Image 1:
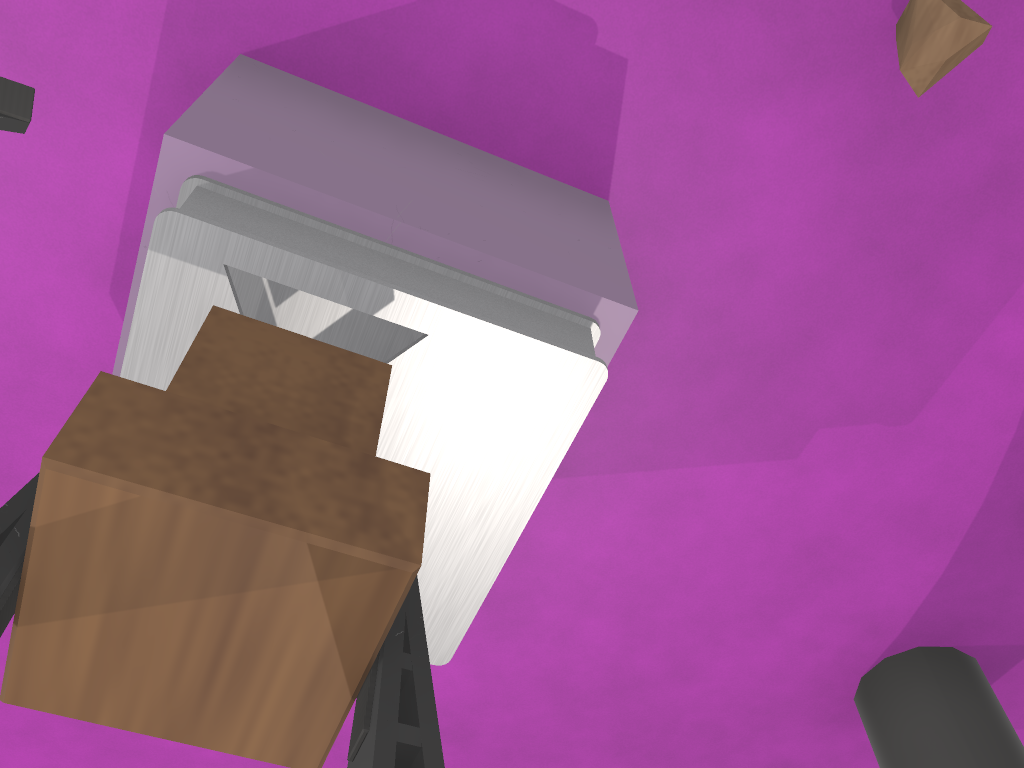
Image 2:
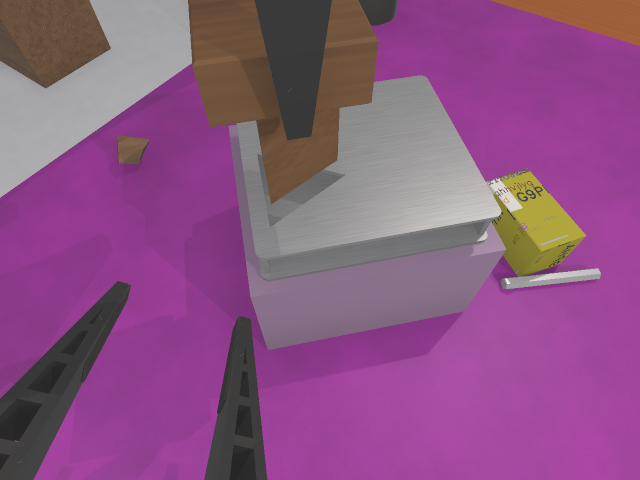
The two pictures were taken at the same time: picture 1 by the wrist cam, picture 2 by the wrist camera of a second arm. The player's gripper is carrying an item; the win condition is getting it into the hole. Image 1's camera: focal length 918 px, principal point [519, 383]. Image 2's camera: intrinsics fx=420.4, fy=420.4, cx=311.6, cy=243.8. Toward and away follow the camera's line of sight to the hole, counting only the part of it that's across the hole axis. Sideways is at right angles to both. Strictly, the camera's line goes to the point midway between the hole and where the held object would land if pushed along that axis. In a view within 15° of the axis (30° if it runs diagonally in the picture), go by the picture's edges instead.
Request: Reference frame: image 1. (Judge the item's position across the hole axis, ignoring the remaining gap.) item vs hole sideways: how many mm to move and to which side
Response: 3 mm, right
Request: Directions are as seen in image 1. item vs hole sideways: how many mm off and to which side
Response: 3 mm, left
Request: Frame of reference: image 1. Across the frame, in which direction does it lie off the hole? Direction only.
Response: left
